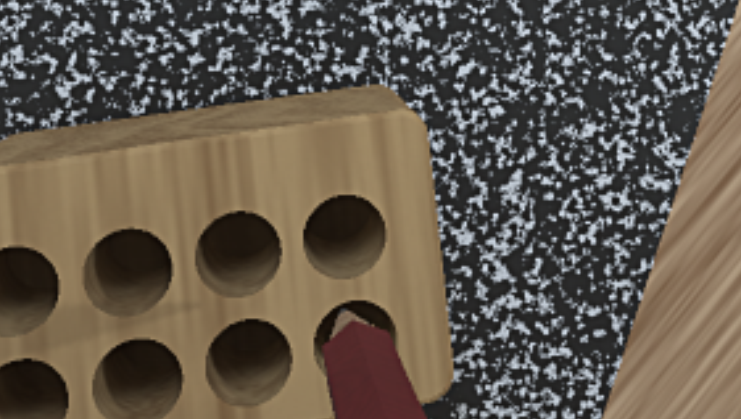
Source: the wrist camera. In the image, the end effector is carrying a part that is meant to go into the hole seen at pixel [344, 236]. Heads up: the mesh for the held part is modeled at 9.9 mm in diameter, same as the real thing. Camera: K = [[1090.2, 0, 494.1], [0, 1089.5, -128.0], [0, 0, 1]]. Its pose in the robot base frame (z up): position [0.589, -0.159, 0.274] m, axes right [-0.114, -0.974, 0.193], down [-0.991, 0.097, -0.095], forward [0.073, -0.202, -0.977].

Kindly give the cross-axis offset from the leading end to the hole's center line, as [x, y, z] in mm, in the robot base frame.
[6.9, -2.0, 0.0]
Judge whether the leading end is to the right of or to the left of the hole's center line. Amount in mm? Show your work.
Leading end at (343, 311), hole at (344, 236)
Gap along the axis ≈ 16.5 mm
Pushed straight in, it lands at (337, 281)
Its miss has a component of 7.0 px left
Scale that way ≈ 6.15 px/mm
Offset = 7.0 / 6.15 = 1.1 mm
Answer: 1.1 mm left
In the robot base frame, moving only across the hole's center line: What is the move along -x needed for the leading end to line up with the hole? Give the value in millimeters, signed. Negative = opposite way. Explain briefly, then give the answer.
Move right ≈ 1.1 mm, along [-0.12, -0.99, 0.00]
Move toward the bottom of the picture ≈ -7.0 mm, along [-0.99, 0.12, 0.00]
x: 1.1 × -0.12 + -7.0 × -0.99 = 6.8 mm
Answer: -6.8
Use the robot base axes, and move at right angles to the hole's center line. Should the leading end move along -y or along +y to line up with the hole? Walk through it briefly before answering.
Move right ≈ 1.1 mm, along [-0.12, -0.99, 0.00]
Move toward the bottom of the picture ≈ -7.0 mm, along [-0.99, 0.12, 0.00]
y: 1.1 × -0.99 + -7.0 × 0.12 = -1.9 mm
Answer: -y
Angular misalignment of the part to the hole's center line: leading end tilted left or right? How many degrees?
2 degrees left
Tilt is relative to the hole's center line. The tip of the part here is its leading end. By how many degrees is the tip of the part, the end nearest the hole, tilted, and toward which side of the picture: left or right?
2° to the left
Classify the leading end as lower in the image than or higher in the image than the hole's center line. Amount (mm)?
7.0 mm lower
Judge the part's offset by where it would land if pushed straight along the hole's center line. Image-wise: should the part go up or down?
Up
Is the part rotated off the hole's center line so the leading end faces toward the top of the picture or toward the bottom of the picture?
Down
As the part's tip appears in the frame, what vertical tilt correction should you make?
Tip tilted up
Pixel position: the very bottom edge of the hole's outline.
(344, 279)
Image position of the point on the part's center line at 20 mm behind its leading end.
(356, 352)
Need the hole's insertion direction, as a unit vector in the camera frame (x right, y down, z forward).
[-0.19, 0.09, 0.98]
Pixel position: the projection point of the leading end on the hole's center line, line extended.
(351, 262)
